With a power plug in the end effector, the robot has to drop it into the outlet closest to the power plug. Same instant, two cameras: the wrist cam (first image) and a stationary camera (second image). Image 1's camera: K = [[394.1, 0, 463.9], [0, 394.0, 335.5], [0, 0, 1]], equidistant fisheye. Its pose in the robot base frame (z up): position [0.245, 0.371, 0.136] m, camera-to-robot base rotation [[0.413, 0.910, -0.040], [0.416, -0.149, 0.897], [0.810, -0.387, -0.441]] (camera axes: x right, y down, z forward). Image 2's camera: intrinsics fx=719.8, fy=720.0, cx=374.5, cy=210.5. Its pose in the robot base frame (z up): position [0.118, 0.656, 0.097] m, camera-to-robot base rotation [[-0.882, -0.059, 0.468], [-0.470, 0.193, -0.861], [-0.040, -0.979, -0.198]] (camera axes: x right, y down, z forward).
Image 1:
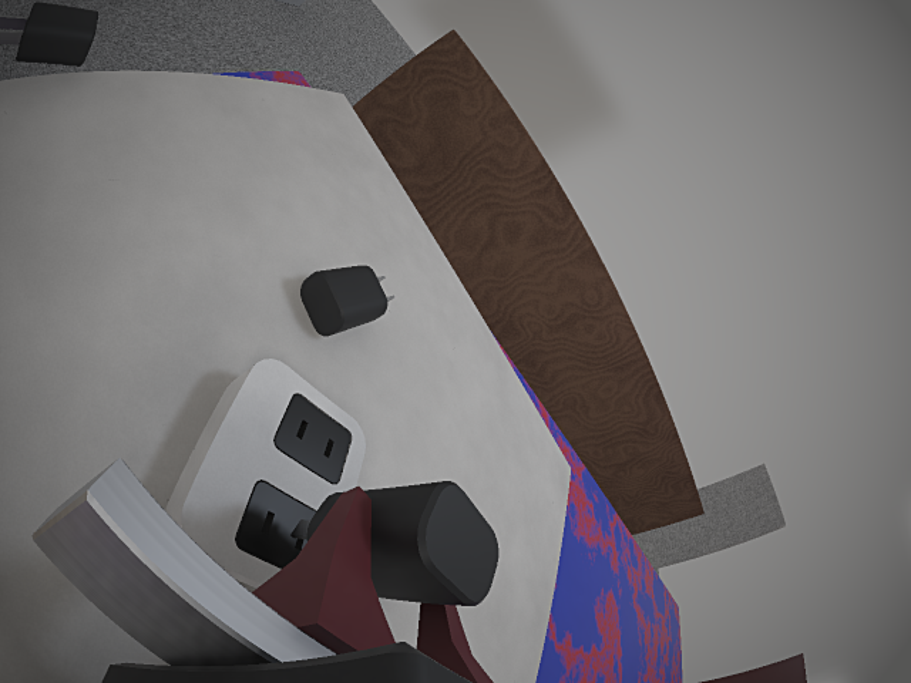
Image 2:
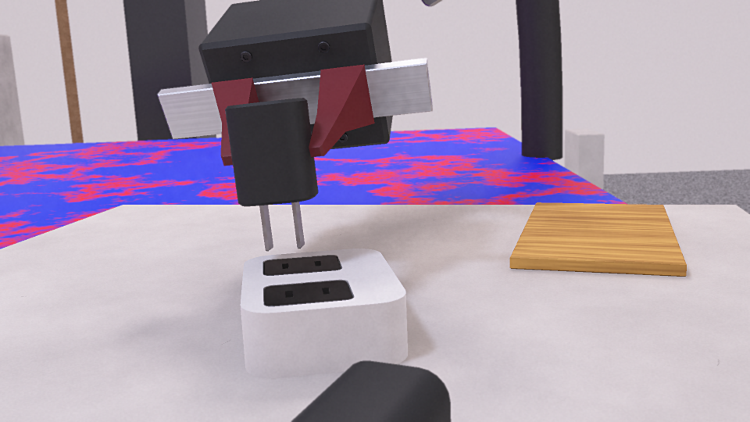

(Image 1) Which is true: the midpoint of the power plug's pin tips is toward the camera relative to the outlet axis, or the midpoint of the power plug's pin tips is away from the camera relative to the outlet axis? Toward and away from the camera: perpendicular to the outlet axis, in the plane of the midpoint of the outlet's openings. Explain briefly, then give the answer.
Image 1: tip at [309, 541], outlet at [284, 531]
Image 2: tip at [285, 248], outlet at [301, 264]
Let g be the gap along the axis, d the offset away from image 1's camera, and s the offset downward in image 1
s ≈ 3.8 mm
In image 1 it looks 7.4 mm out along the axis: 0.5 g + 0.86 d - 0.02 s = 7.4
In image 2 it looks 6.8 mm out along the axis: 0.96 g - 0.13 d + 0.23 s = 6.8
Solving: g = 6.8 mm, d = 4.7 mm
Answer: away

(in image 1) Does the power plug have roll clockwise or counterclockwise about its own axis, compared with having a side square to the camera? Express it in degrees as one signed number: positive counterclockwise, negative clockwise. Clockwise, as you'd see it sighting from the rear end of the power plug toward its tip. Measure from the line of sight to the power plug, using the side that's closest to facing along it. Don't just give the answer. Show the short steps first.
Across its tip, its midline runs from [304, 549] to [314, 534]
Square to the camera, that would run from [309, 551] to [310, 532]
So it's rolled about 35° clockwise
Answer: -35

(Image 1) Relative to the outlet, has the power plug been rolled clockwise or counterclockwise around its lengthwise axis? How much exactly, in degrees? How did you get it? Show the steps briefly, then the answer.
Across its tip, its midline runs from [304, 549] to [314, 534]
Matched to the outlet, that would run from [307, 551] to [312, 532]
So it's rolled about 17° clockwise
Answer: 17 degrees clockwise

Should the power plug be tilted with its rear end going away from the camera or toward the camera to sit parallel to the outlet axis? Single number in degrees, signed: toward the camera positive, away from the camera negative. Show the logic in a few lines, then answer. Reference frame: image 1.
If it were straight, the power plug would be seen about 34° from end-on
It's seen about 36° from end-on
Its rear end leans 36 - 34 = 2° away from the camera, so its tip points toward the camera
Answer: 2
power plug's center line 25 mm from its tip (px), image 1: [365, 545]
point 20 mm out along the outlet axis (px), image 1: [320, 528]
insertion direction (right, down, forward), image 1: [-0.81, 0.39, 0.44]
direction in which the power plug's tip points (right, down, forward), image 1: [-0.84, 0.31, 0.45]
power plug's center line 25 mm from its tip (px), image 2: [277, 184]
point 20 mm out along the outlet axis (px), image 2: [298, 214]
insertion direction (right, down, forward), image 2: [0.04, 0.98, 0.20]
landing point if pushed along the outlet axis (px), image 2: [286, 265]
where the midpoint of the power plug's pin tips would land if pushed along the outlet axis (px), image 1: [298, 542]

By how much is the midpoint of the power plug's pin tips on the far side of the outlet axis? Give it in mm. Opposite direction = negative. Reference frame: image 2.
1.2
